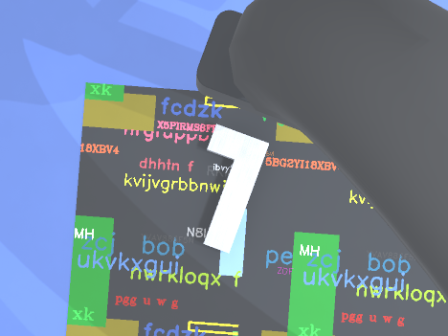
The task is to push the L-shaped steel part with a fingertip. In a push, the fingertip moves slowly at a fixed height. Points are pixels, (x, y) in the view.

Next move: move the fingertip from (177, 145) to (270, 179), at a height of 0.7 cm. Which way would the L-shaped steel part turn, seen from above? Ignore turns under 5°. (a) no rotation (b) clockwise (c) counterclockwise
b
